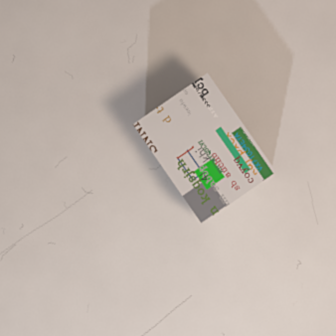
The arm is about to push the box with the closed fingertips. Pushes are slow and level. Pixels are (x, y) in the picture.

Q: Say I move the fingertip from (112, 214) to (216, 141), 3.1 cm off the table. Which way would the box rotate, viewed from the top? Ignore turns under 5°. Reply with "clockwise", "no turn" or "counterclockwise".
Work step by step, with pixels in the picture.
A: In the picture, it goes mostly right.
The center of mass is at (205, 151).
The push's line passes through the center of mass.
Pushing right, through the center of mass, slides it with almost no turn.
Answer: no turn
